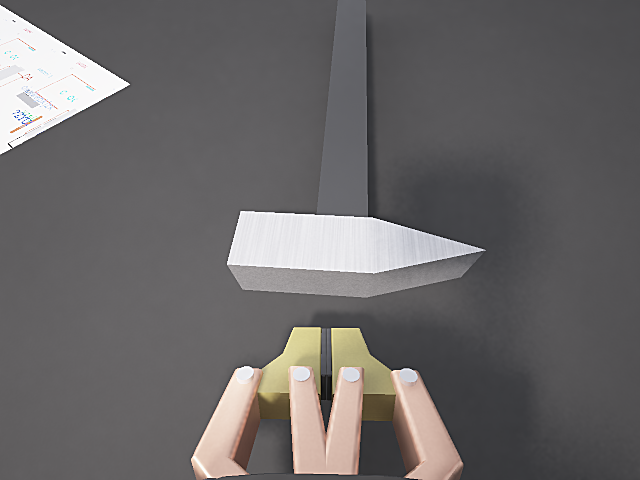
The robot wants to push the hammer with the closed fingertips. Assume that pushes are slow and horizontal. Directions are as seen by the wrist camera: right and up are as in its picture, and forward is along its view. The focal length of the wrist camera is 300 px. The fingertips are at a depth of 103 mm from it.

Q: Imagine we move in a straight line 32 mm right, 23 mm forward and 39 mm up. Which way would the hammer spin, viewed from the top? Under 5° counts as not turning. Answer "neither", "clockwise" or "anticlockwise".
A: anticlockwise

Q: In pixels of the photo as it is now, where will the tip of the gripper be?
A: [402, 229]

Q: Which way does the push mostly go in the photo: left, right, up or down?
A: up

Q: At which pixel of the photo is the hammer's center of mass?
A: [334, 225]

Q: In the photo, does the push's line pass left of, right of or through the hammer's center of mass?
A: Right of it

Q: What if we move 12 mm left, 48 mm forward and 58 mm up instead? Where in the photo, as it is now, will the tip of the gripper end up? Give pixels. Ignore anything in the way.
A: [300, 193]

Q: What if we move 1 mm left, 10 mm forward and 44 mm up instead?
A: [322, 214]
